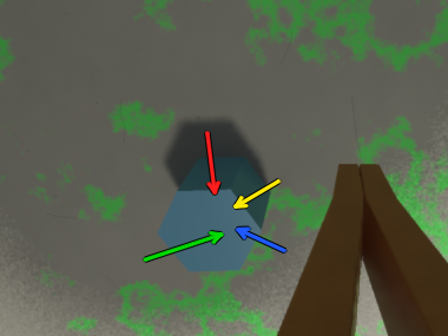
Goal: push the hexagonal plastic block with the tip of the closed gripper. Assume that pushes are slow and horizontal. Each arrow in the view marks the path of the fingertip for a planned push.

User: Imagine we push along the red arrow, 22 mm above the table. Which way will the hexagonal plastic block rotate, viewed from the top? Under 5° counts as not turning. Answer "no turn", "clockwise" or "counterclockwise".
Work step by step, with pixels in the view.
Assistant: The push goes from (207, 132) to (214, 192).
In the view, it goes mostly down.
The center of mass is at (218, 211).
The push's line passes through the center of mass.
Pushing down, through the center of mass, slides it with almost no turn.
Answer: no turn
